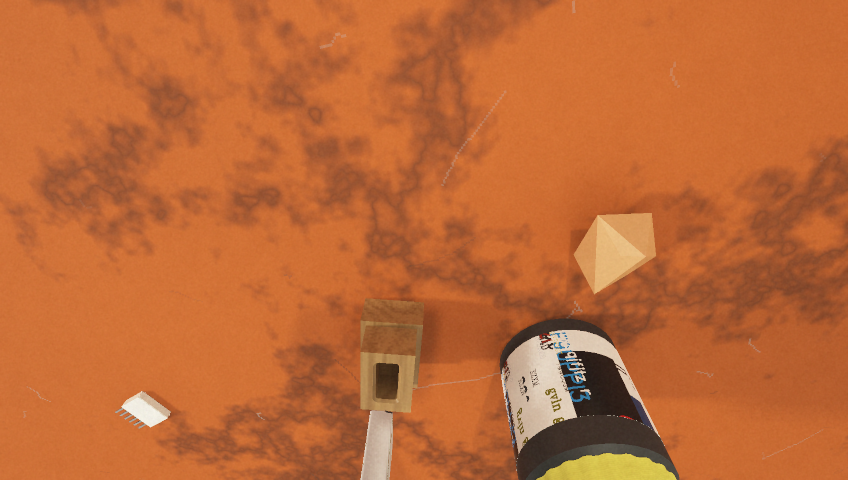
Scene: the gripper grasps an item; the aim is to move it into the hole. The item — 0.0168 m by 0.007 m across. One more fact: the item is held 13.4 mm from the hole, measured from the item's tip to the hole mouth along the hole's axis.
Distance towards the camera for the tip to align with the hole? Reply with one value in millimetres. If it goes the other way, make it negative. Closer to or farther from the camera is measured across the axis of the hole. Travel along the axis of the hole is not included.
3.2
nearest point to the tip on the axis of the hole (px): (382, 417)

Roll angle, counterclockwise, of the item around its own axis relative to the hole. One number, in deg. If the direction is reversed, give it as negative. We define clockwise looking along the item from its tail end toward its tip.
2

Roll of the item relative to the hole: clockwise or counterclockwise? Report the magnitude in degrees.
2 degrees counterclockwise

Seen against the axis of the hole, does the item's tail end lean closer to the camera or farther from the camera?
farther

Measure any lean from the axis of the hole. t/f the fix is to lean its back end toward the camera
true
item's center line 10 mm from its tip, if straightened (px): (378, 453)

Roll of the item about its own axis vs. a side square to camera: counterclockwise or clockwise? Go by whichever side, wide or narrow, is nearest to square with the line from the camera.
counterclockwise
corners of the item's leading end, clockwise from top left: (372, 409), (391, 411), (391, 438), (373, 437)
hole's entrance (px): (386, 383)
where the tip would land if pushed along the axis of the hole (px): (386, 390)
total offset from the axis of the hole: 3.2 mm
